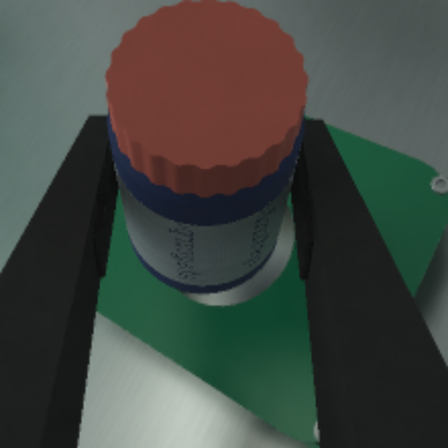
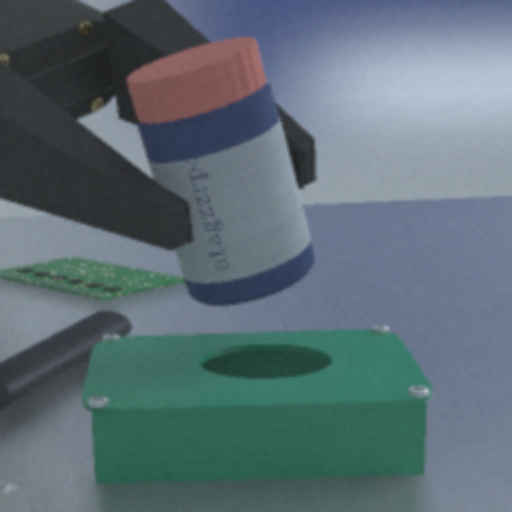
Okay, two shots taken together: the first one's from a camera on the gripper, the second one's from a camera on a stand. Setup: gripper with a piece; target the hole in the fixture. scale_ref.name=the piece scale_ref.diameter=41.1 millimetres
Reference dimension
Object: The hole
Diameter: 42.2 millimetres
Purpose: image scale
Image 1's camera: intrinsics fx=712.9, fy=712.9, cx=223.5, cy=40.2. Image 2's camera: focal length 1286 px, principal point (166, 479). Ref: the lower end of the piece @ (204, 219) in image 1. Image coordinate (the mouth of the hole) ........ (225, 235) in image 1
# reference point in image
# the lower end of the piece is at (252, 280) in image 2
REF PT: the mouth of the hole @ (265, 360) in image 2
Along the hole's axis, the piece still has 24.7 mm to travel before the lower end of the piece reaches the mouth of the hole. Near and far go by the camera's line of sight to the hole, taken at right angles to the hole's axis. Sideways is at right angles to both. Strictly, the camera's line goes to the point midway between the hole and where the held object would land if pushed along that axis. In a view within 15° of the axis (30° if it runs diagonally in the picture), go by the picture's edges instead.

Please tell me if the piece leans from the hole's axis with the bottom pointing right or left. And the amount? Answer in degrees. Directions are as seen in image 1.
12° left
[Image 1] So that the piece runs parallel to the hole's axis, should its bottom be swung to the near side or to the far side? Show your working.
Bottom at (204, 219)
50 mm back along its center line: (206, 128)
If it were straight, that would be at (143, 123)
The difference has a component of 31.8 px to the near side
At about 3.71 px/mm, that's 31.8 / 3.71 = 8.6 mm
Its back end leans asin(8.6 / 50) = 10° that way, so its bottom points to the far side
Answer: Near side
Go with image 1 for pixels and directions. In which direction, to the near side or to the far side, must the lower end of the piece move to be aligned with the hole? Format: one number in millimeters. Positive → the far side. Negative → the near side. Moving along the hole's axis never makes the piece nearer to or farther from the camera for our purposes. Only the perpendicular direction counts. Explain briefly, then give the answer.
Image 1: bottom at (204, 219), hole at (225, 235)
Image 2: bottom at (252, 280), hole at (265, 360)
Let g be the gap along the axis, d the offset away from image 1's camera, and s the offset to the right in image 1
s ≈ -2.8 mm
In image 1 it looks 6.5 mm out along the axis: 0.46 g + 0.89 d + 0.01 s = 6.5
In image 2 it looks 25.1 mm out along the axis: 0.96 g - 0.11 d - 0.24 s = 25.1
Solving: g = 24.8 mm, d = -5.5 mm
Answer: 5.5
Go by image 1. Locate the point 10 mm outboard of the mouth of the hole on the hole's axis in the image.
(217, 221)
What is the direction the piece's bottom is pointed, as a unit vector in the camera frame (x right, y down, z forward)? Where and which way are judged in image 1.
[-0.03, 0.59, 0.80]
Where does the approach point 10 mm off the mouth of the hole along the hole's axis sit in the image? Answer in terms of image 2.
(264, 329)
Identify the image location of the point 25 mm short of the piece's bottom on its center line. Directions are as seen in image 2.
(231, 205)
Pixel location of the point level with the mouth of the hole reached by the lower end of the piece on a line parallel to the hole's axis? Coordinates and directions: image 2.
(253, 356)
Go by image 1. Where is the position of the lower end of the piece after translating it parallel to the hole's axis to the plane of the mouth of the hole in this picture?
(226, 254)
